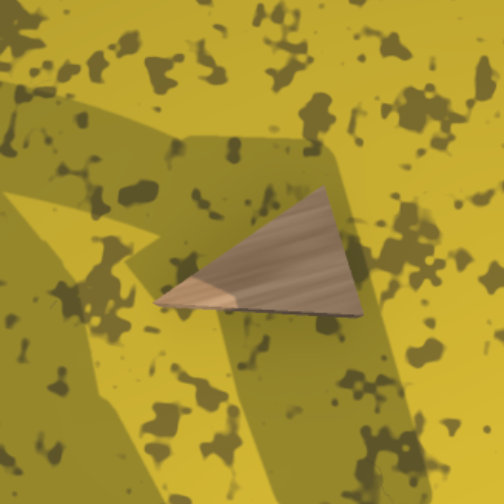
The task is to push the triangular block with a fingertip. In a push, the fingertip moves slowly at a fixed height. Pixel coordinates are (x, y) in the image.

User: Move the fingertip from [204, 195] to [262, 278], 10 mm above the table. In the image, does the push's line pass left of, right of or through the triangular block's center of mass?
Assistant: Left of it

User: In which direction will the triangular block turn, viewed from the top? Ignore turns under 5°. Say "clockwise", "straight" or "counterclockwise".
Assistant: counterclockwise
